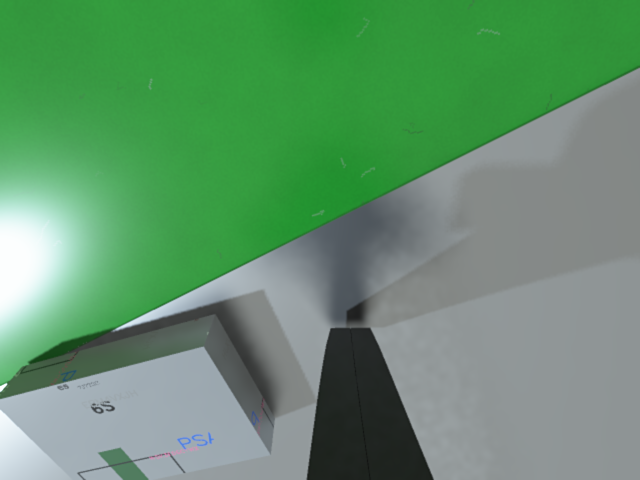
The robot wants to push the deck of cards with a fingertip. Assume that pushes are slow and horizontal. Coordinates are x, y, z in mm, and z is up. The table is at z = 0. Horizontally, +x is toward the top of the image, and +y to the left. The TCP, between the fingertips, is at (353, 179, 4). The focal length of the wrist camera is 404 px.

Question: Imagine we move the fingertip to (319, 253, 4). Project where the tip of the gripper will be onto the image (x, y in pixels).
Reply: (169, 397)

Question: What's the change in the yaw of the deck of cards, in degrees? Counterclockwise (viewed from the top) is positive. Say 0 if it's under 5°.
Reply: 0
